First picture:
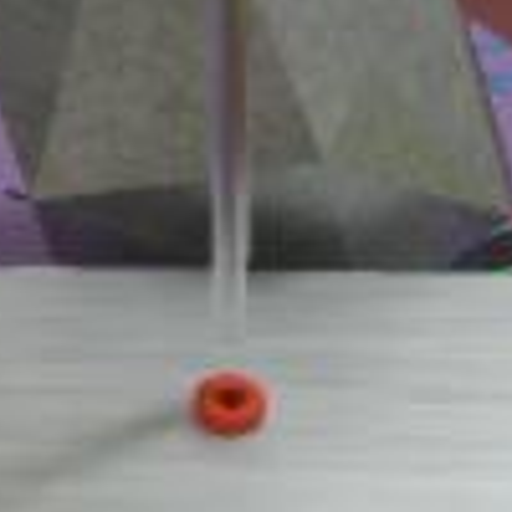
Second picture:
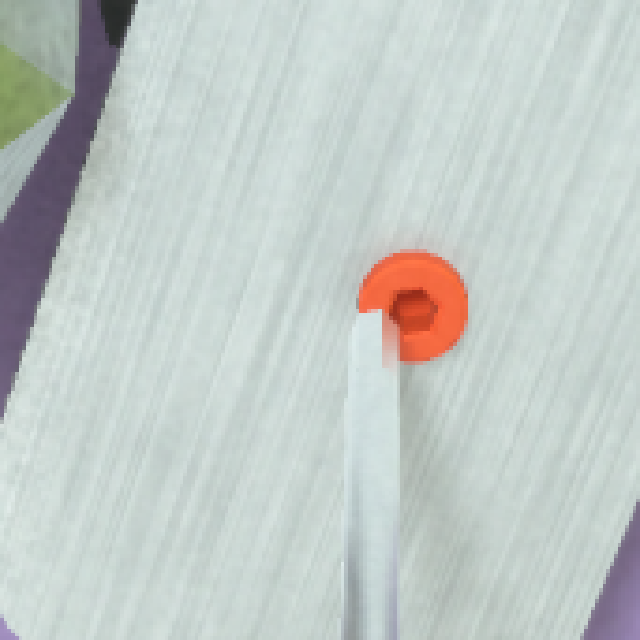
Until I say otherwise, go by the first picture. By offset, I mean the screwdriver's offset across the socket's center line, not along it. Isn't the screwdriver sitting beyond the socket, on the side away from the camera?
Yes

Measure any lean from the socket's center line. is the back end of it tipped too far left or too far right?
left

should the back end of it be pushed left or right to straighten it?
right

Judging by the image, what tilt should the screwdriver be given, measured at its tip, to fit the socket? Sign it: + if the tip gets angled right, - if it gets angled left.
-3.0°
